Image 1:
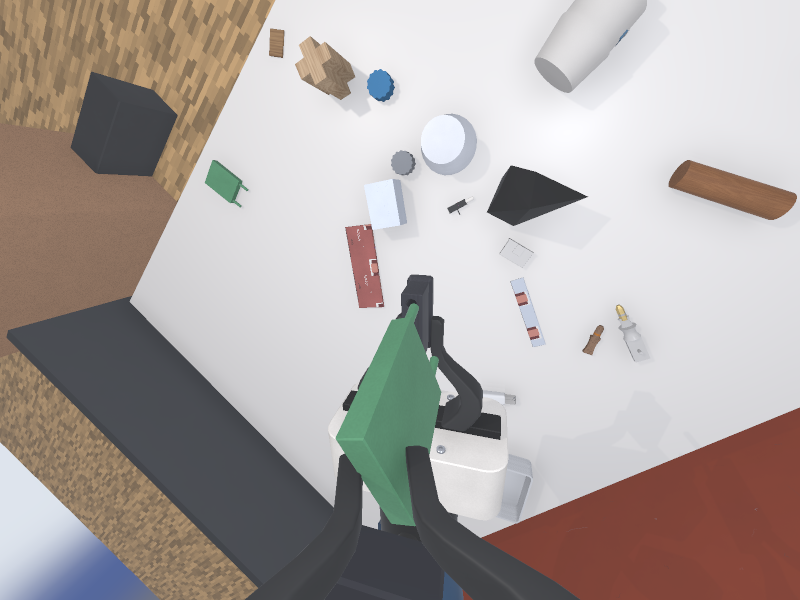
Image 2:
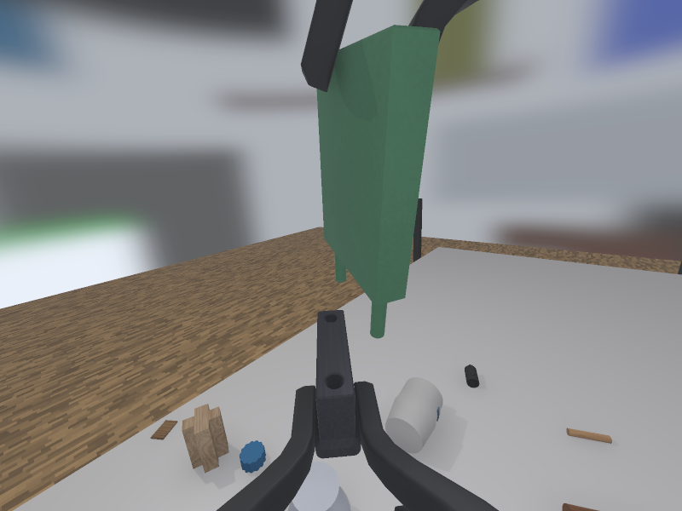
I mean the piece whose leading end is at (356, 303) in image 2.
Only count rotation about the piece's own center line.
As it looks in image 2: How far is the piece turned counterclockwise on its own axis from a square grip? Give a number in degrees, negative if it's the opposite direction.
20
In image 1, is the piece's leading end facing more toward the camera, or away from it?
away
